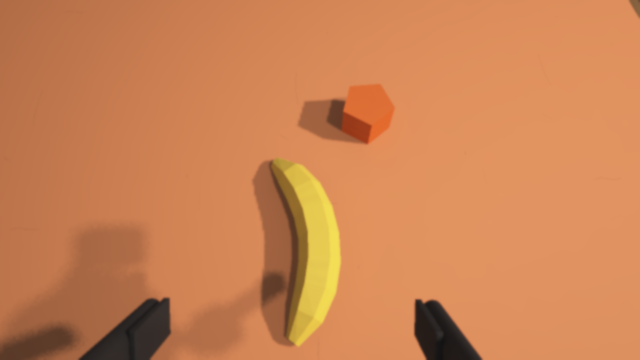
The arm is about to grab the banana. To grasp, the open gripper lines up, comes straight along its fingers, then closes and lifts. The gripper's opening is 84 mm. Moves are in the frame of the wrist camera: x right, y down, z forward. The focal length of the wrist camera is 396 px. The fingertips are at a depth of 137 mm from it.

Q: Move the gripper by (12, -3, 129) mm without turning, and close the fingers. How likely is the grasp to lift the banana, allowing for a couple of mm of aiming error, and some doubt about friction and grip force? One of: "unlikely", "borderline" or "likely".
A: borderline

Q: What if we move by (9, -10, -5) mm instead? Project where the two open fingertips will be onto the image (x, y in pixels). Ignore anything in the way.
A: (193, 290) and (445, 291)

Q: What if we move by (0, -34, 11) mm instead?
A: (182, 213) and (406, 214)
